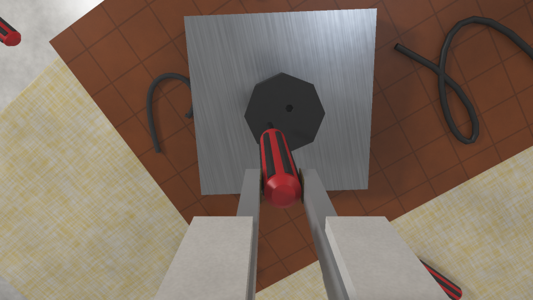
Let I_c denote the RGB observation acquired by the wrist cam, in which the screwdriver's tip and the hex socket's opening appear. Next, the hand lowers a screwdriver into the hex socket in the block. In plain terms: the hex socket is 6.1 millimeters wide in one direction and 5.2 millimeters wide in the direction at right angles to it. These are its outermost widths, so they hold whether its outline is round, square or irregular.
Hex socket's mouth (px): (289, 108)
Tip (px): (269, 124)
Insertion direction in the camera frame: [0.00, -0.26, 0.97]
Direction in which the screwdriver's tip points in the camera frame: [-0.04, -0.33, 0.94]
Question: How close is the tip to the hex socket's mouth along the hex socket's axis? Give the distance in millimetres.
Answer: Hard to tell when looking along the axis: about 6 to 31 mm. A look from the side would settle it.
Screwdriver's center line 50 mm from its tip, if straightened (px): (270, 140)
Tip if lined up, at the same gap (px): (290, 110)
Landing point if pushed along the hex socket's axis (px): (269, 122)
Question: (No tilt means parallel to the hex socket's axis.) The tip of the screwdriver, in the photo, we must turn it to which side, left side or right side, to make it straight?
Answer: right
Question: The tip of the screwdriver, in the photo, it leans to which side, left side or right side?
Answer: left
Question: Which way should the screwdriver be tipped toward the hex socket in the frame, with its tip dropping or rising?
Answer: dropping
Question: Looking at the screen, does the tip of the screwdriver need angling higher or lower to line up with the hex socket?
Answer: Lower
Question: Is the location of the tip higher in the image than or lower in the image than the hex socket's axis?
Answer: Lower
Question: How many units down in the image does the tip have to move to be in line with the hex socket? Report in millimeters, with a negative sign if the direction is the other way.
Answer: -10.9
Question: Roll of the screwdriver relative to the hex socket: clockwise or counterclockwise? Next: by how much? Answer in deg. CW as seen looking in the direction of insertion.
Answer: Unclear from this view: probably between 8° clockwise and 27° counterclockwise. I'd look again from closer, or from another side.
